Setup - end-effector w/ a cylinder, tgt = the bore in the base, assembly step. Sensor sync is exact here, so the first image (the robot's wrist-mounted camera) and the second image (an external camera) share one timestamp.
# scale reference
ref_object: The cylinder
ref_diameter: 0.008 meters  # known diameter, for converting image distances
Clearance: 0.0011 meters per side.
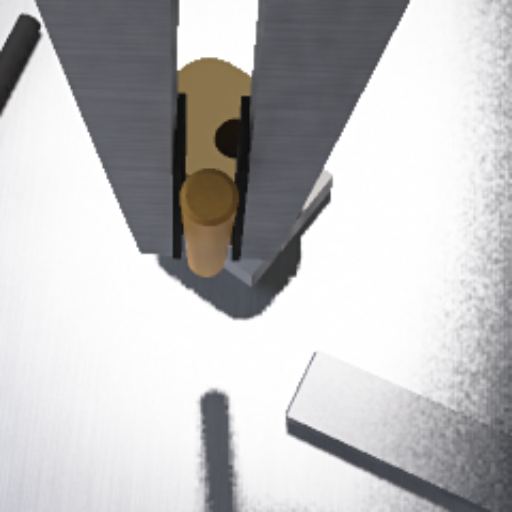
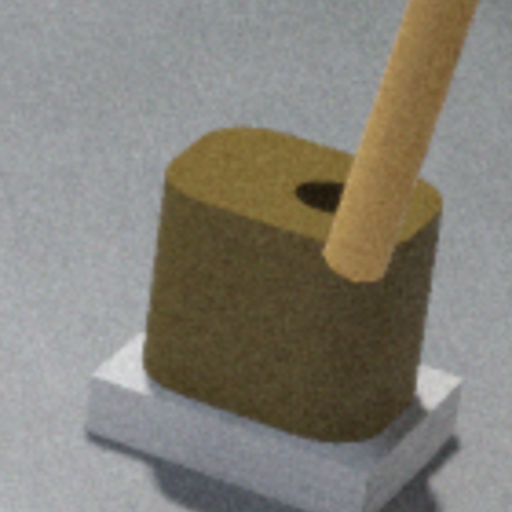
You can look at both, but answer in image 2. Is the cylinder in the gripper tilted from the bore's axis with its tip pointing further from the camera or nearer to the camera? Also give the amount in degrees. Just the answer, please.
Further, 12.4°

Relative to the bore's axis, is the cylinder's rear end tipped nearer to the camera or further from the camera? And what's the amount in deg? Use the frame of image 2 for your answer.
Nearer, 12.4°

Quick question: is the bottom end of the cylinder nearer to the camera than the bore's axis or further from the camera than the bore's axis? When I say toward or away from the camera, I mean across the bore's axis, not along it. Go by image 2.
Nearer

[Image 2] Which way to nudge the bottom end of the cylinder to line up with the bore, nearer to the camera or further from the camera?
Further

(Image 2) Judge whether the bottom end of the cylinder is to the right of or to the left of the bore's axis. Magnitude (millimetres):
Right, 3.8 mm

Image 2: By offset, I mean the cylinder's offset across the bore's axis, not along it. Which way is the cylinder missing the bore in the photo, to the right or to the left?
It's missing it to the right.
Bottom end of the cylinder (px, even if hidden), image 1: (206, 258)
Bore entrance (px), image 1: (236, 138)
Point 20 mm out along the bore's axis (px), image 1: (233, 94)
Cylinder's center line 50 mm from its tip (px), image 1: (208, 225)
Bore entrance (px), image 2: (332, 197)
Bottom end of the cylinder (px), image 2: (353, 265)
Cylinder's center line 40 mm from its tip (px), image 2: (436, 24)
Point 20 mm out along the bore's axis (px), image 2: (351, 63)
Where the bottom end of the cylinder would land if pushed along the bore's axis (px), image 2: (347, 304)
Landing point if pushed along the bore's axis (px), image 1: (208, 267)
